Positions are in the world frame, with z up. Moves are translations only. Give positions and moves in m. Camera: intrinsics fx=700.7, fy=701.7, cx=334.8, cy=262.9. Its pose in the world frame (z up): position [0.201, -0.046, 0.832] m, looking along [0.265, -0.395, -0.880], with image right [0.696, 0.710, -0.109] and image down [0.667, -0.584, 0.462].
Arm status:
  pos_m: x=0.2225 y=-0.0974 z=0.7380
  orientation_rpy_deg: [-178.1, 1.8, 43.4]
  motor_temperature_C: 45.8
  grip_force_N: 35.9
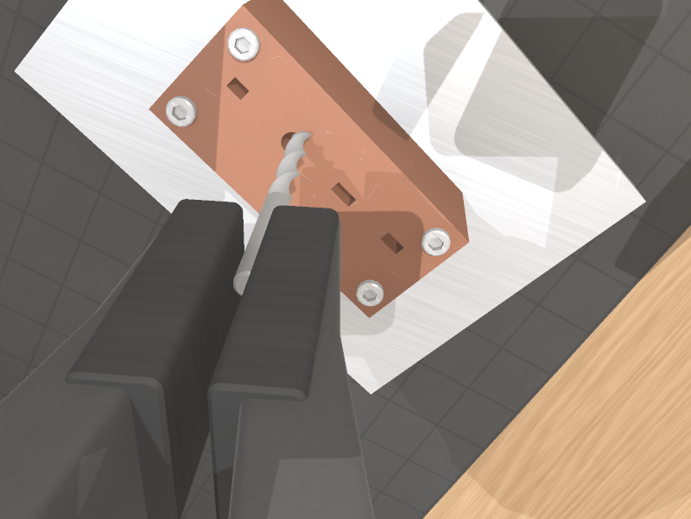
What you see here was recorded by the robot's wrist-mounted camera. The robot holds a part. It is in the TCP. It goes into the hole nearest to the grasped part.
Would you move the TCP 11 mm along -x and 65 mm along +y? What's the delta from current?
x=-0.0110 y=0.0650 z=0.0000

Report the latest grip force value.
35.9 N

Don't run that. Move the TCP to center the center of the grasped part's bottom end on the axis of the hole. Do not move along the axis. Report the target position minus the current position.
x=-0.0001 y=-0.0033 z=0.0000
